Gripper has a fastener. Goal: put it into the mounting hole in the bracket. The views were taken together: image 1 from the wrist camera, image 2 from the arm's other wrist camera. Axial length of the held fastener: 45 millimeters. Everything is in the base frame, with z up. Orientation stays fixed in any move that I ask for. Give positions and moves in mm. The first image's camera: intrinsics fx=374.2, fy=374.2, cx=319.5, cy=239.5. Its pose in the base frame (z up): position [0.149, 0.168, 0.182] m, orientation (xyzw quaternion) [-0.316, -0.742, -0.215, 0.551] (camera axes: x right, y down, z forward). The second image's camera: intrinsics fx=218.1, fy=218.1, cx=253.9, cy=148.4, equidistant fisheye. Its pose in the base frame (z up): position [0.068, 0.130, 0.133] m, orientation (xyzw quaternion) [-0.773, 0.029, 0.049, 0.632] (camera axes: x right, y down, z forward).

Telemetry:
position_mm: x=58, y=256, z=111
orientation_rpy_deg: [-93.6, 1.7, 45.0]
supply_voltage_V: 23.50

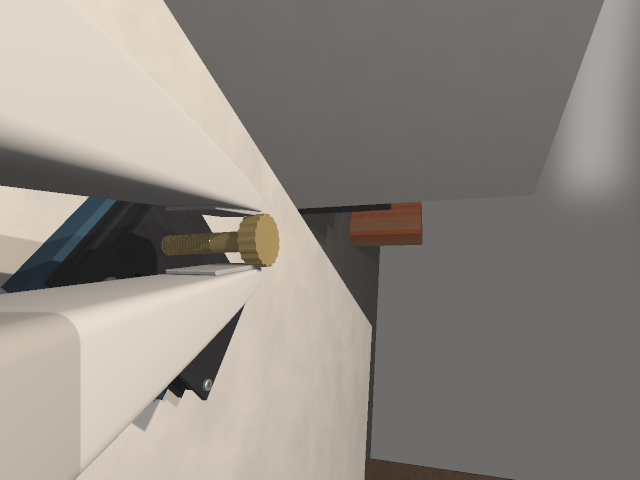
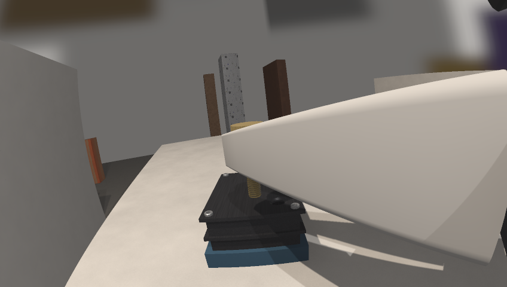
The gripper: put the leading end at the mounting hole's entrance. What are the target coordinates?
x=72, y=262, z=102
